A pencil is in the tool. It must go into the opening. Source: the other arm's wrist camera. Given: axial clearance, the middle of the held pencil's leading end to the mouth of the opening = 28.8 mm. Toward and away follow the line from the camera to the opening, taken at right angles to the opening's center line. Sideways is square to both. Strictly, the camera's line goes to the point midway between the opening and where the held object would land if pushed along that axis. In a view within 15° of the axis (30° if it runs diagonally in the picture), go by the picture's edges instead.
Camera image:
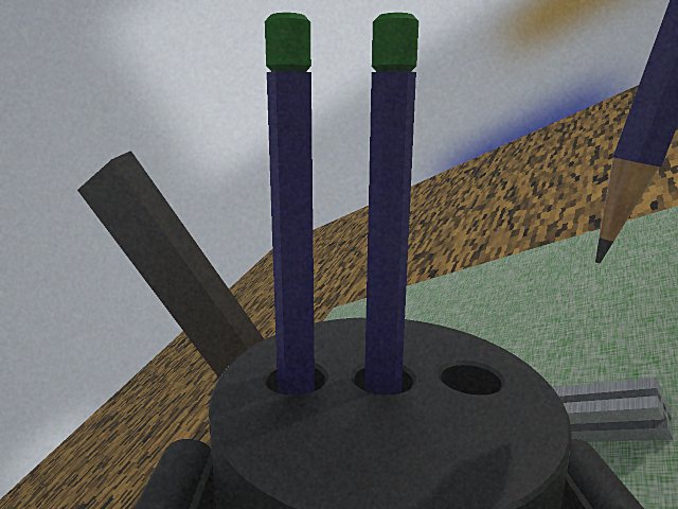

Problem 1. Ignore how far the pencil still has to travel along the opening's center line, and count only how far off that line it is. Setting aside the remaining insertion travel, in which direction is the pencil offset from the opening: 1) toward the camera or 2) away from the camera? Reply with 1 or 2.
1

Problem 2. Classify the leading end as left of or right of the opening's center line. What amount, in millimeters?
right, 19.6 mm

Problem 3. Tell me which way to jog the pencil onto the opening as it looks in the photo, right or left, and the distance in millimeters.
Left, 19.6 millimeters

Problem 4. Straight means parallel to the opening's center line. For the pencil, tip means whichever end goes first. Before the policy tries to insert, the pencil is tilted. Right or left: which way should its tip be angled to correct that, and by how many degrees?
Right, 10.4 degrees

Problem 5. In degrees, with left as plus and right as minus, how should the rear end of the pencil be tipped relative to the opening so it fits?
+10.4°
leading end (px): (597, 262)
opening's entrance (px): (471, 376)
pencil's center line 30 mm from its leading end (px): (666, 82)
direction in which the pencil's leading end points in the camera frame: [-0.18, 0.93, 0.31]
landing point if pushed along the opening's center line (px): (574, 407)
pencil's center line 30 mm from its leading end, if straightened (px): (627, 79)
